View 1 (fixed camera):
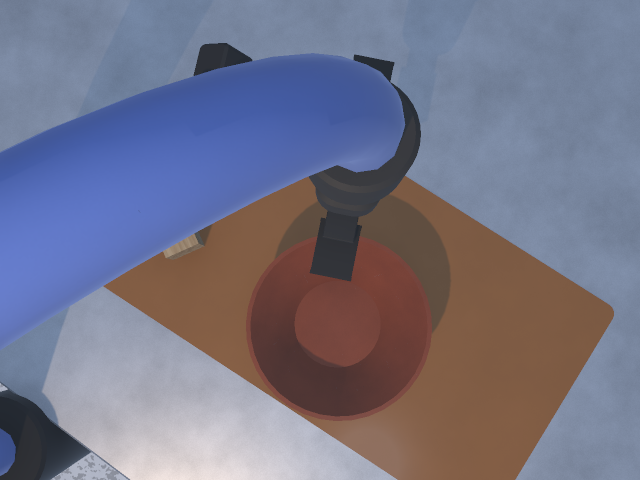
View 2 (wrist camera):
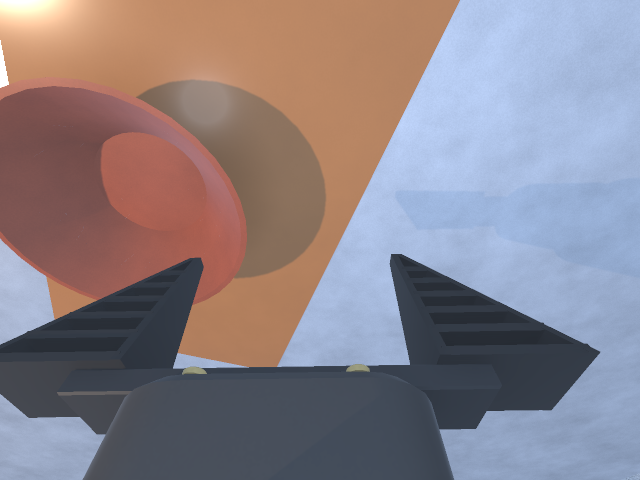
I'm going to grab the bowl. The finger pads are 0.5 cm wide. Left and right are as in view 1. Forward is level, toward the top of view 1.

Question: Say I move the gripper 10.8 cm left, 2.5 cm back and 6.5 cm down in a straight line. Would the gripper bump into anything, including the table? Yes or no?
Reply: No
